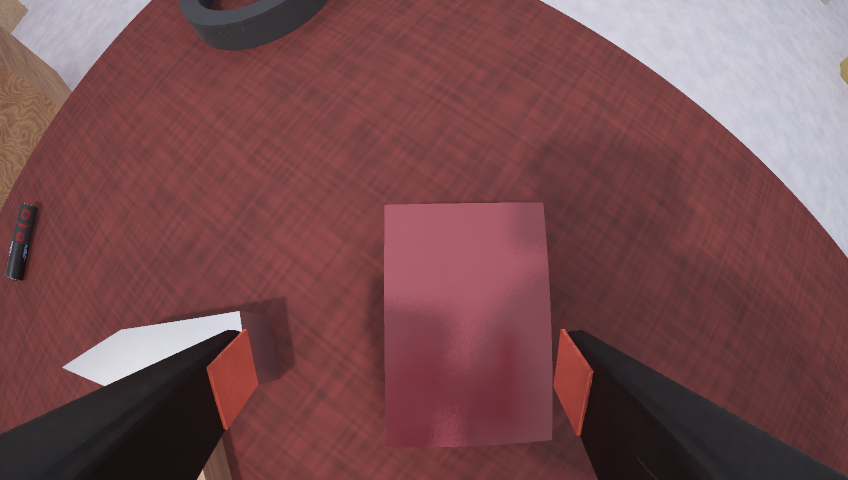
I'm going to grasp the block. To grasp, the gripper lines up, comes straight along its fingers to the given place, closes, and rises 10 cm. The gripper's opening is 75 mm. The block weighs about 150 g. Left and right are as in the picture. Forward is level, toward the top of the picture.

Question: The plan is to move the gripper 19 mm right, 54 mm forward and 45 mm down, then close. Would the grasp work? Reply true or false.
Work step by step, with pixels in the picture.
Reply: Open fingertips: [360, 203] and [560, 201]
Their height above the table: 29 mm
Way in: clear.
The fingers overlap it by 12 mm from their tips.
Width at the pads: 55 mm
Once gripped, the pads press on it head-on.
Weight: about 150 g
Center of mass: [464, 324]
The pads can hold that.
Answer: true
